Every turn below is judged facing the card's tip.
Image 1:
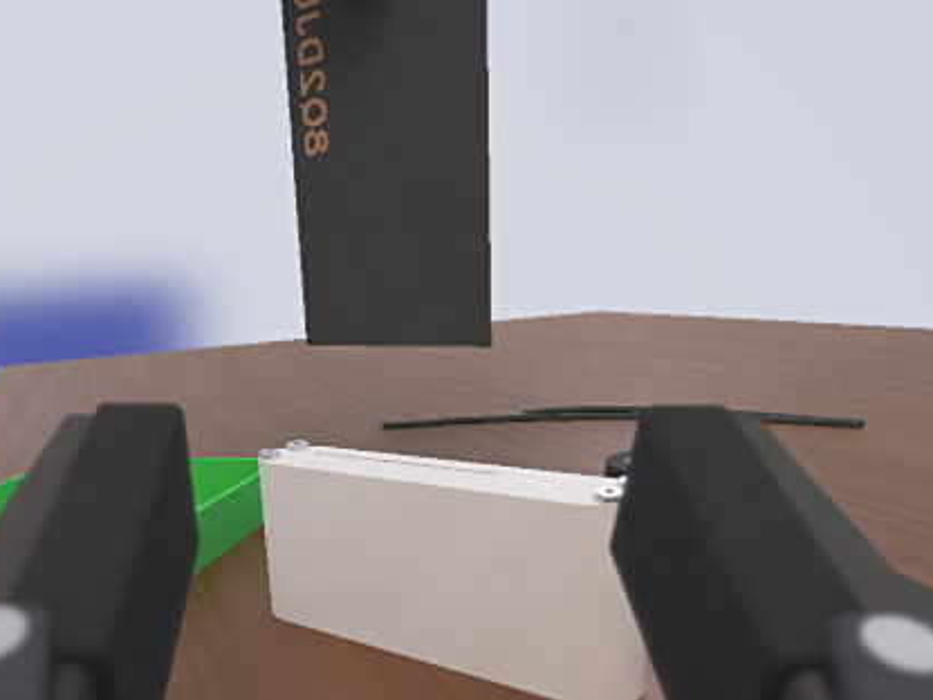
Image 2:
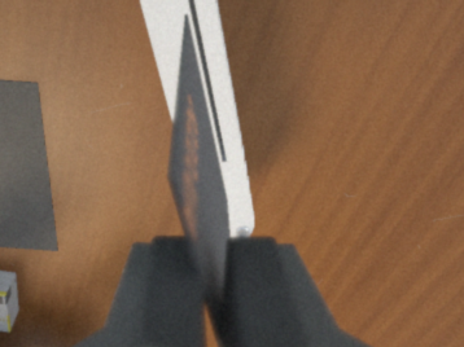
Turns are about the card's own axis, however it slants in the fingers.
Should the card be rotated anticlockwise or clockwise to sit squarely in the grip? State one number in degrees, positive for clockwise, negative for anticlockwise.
-15
